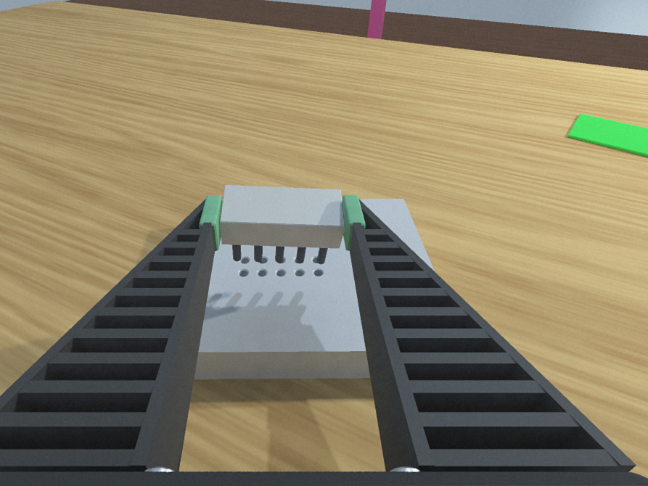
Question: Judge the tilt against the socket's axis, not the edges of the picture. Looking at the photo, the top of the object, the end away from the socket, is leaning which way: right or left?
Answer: right

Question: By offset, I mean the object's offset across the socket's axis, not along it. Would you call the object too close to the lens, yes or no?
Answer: Yes

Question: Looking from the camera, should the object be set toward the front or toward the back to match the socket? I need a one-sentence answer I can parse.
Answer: It should be set toward the back.

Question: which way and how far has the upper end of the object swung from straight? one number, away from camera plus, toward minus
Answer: -13°

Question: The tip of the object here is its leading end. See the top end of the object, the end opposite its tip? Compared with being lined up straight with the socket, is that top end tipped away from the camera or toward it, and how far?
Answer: Toward the camera, 13 degrees.
